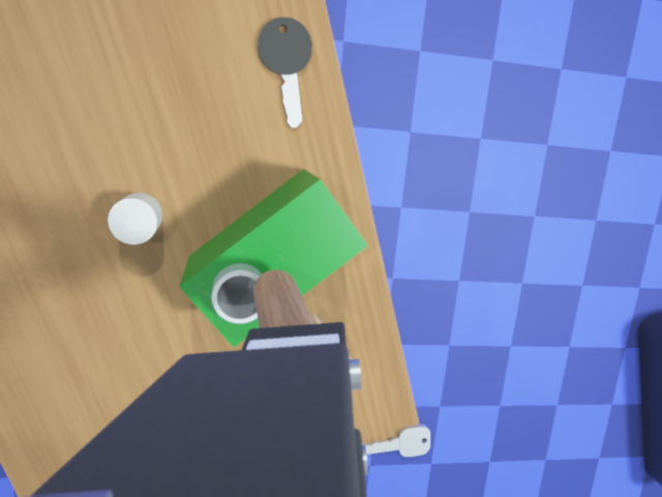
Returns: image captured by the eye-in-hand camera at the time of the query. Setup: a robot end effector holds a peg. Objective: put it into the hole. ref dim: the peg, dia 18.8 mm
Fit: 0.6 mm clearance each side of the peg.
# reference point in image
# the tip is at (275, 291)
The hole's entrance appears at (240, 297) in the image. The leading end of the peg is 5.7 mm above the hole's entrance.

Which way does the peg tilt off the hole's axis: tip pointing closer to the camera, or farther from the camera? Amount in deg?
farther, 0.4°
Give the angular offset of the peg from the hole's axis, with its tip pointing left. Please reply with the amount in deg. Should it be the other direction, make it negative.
+0.9
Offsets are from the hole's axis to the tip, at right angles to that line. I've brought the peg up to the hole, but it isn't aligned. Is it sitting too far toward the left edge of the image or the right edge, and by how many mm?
The right edge, 15.2 mm
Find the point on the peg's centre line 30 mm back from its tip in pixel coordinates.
(282, 314)
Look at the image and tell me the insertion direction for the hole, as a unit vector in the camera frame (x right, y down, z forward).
[-0.18, -0.25, 0.95]
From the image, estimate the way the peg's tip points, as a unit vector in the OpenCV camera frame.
[-0.19, -0.24, 0.95]
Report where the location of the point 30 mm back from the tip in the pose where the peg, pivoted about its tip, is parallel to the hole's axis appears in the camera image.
(281, 315)
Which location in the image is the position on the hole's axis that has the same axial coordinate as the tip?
(240, 301)
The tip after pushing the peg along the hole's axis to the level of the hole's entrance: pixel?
(274, 287)
